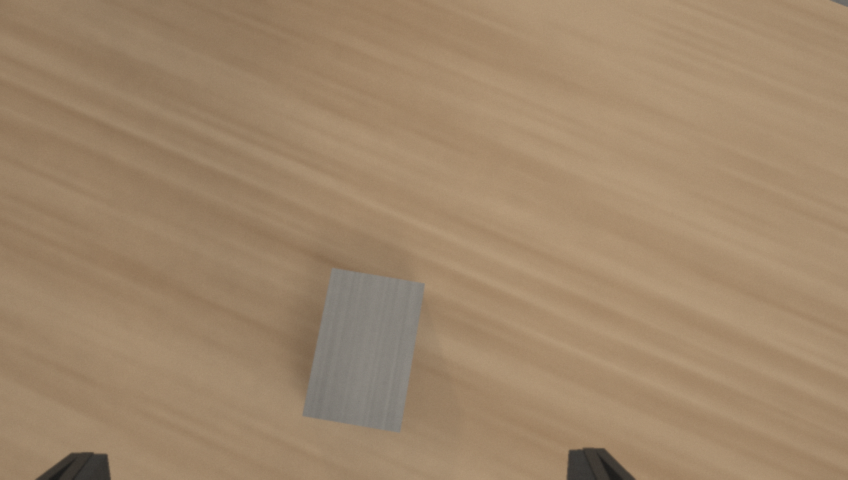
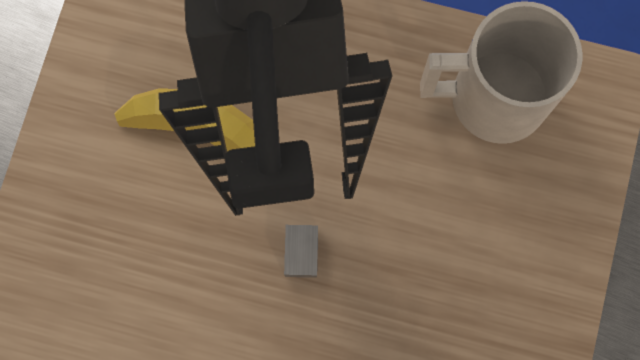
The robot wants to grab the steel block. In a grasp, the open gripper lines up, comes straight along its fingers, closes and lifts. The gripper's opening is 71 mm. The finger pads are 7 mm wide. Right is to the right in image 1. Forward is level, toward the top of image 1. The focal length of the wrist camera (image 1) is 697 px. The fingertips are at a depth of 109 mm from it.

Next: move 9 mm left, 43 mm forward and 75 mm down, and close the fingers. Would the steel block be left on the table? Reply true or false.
false
